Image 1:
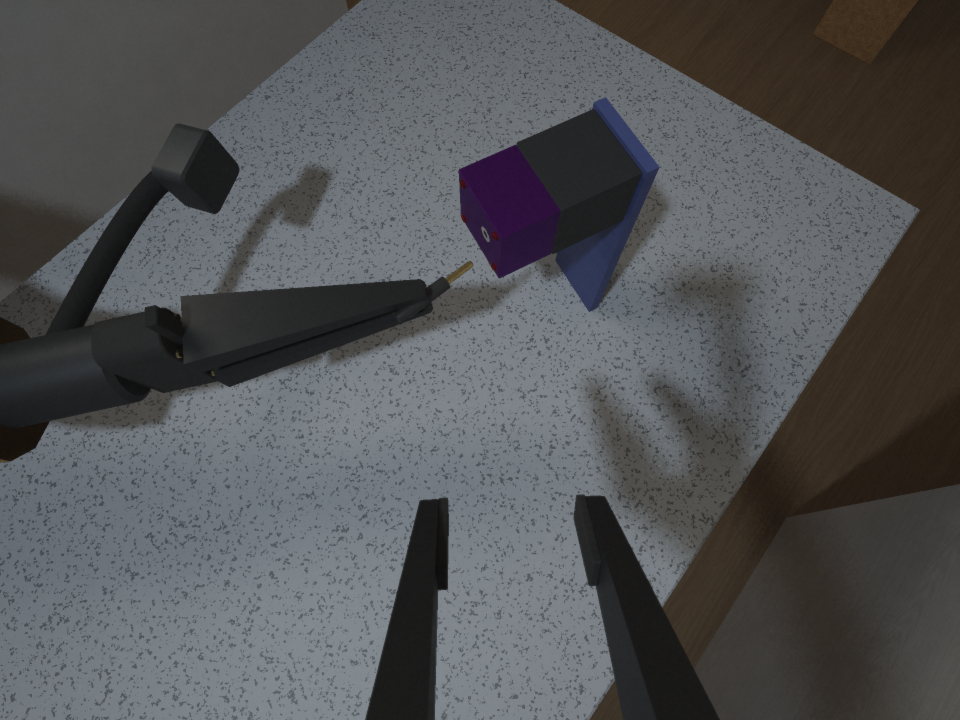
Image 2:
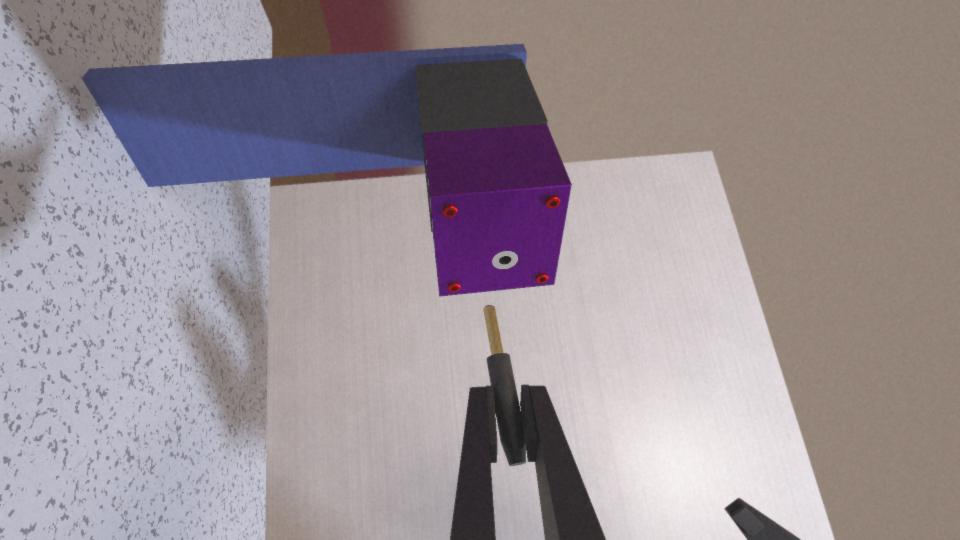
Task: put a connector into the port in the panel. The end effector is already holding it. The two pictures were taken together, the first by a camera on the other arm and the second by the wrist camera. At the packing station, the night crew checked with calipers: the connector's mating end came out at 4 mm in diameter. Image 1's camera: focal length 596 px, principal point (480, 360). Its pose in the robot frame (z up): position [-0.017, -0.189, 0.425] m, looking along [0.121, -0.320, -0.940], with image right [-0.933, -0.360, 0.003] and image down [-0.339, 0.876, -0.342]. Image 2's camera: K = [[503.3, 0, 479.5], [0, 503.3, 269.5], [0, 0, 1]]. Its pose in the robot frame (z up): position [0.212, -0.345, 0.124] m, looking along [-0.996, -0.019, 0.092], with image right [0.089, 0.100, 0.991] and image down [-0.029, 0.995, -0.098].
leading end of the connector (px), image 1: (471, 263)
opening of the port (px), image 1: (485, 234)
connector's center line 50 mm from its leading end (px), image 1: (398, 317)
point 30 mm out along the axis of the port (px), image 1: (435, 257)
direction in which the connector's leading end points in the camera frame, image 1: [0.76, -0.60, 0.25]
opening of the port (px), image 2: (505, 260)
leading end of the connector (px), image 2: (488, 306)
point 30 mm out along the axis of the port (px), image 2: (521, 331)
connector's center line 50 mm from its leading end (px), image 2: (517, 462)
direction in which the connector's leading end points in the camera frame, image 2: [-0.16, -0.86, 0.48]
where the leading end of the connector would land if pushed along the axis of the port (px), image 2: (483, 278)
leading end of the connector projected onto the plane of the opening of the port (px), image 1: (492, 253)

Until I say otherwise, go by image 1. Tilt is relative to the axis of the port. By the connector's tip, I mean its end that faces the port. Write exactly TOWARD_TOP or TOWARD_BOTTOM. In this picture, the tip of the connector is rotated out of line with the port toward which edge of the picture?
TOWARD_TOP

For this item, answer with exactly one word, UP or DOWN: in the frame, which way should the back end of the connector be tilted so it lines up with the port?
UP

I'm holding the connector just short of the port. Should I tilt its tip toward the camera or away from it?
Toward the camera.

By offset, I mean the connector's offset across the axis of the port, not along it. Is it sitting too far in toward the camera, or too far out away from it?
Too far out away from it

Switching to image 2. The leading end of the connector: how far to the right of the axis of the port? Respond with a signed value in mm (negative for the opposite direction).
-8.6
